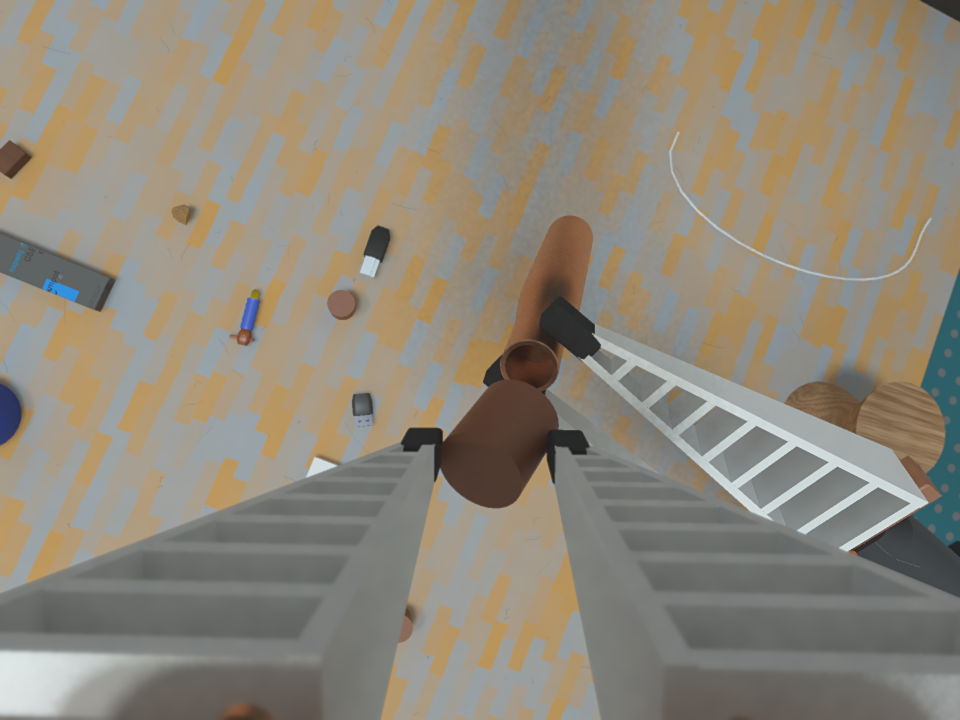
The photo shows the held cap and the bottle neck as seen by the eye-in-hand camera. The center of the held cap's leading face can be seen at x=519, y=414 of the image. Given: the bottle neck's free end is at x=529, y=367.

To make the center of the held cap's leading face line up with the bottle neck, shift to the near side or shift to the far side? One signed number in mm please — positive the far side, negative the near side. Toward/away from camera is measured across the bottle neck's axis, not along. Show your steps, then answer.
Leading end at x=519, y=414, bottle neck at x=529, y=367
Gap along the axis ≈ 17.7 mm
Pushed straight on, it lands at x=528, y=384
Its miss has a component of 16.2 px to the far side
Scale that way ≈ 3.27 px/mm
Offset = 16.2 / 3.27 = 5.0 mm
Answer: -5.0

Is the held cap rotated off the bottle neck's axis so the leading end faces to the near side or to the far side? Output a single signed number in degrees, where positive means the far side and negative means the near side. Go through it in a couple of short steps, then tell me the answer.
Leading end at x=519, y=414
20 mm back along its center line: x=485, y=463
If it were straight, that would be at x=506, y=457
The difference has a component of 14.1 px to the far side
At about 3.67 px/mm, that's 14.1 / 3.67 = 3.8 mm
Its back end leans asin(3.8 / 20) = 11° that way, so its leading end points to the near side
Answer: -11

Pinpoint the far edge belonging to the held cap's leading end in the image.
x=512, y=444

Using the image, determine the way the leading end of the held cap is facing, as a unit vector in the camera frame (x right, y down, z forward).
[0.44, -0.49, 0.75]
